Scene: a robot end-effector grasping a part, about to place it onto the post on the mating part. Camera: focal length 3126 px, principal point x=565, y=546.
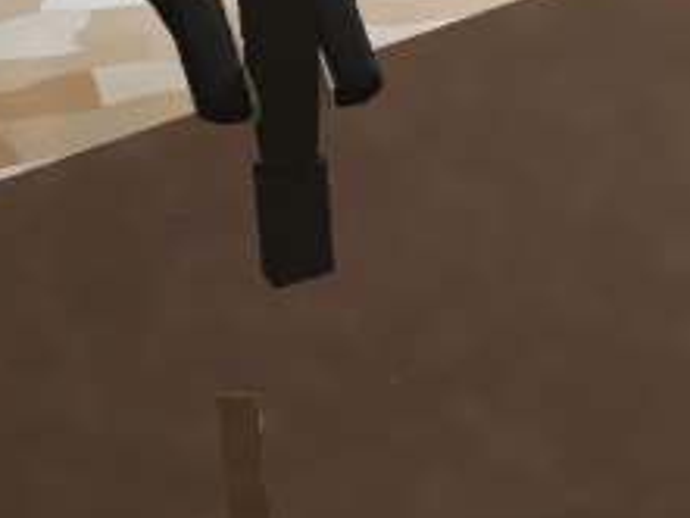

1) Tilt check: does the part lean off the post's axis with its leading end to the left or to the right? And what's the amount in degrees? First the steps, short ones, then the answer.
Leading end at x=298, y=273
30 mm back along its center line: x=285, y=102
If it were straight, that would be at x=285, y=102
The difference has a component of 0.0 px to the right
At about 6.89 px/mm, that's 0.0 / 6.89 = 0.0 mm
Its tail end leans asin(0.0 / 30) = 0° that way
Answer: 0°
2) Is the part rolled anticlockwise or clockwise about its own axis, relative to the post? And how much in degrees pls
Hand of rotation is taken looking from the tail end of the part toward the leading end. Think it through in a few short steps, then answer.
Across its leading end, its midline runs from x=267, y=282 to x=328, y=264
Matched to the post, that would run from x=265, y=272 to x=331, y=274
So it's rolled about 32° anticlockwise
Answer: anticlockwise, 32°
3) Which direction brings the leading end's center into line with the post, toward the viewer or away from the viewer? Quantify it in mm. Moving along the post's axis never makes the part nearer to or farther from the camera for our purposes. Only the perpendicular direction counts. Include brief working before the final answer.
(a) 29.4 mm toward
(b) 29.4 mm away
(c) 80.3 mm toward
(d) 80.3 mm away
Leading end at x=298, y=273, post at x=237, y=393
Gap along the axis ≈ 0.2 mm
Pushed straight on, it lands at x=298, y=274
Its miss has a component of 114.2 px away from the viewer
Scale that way ≈ 3.88 px/mm
Offset = 114.2 / 3.88 = 29.4 mm
Answer: a
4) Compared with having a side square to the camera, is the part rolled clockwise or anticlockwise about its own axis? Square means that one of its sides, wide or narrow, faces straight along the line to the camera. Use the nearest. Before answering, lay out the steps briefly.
Across its leading end, its midline runs from x=267, y=282 to x=328, y=264
Square to the camera, that would run from x=265, y=276 to x=331, y=271
So it's rolled about 22° anticlockwise
Answer: anticlockwise
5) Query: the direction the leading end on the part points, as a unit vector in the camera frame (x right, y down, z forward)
[0.01, 0.78, 0.63]
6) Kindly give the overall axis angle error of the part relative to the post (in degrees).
0°
